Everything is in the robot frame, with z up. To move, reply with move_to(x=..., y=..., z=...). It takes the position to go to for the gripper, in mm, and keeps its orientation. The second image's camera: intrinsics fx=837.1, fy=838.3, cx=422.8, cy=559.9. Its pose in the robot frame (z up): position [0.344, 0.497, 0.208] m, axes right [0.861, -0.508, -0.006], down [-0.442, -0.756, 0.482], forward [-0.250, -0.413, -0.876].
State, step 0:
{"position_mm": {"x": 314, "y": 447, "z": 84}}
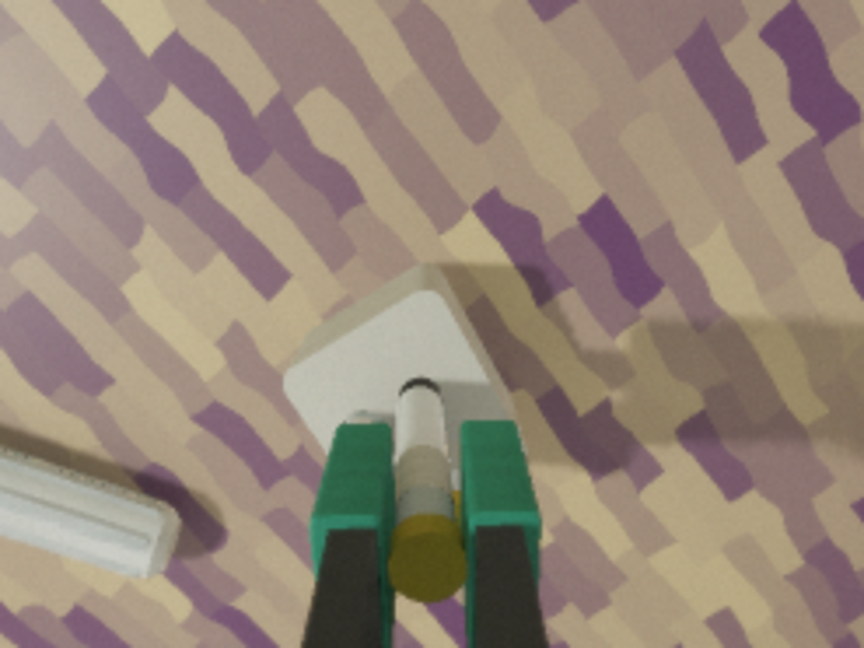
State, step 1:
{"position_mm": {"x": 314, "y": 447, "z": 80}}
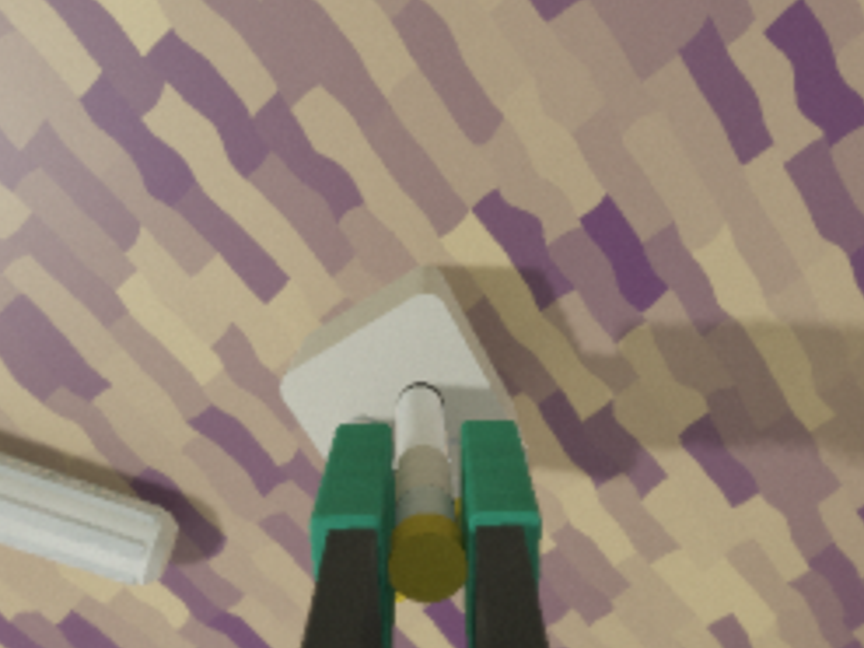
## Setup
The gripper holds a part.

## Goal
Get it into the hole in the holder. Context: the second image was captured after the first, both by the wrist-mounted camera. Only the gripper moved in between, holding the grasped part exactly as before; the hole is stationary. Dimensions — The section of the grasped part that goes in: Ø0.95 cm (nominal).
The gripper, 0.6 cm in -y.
move_to(x=314, y=441, z=80)

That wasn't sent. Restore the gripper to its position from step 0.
move_to(x=314, y=447, z=84)
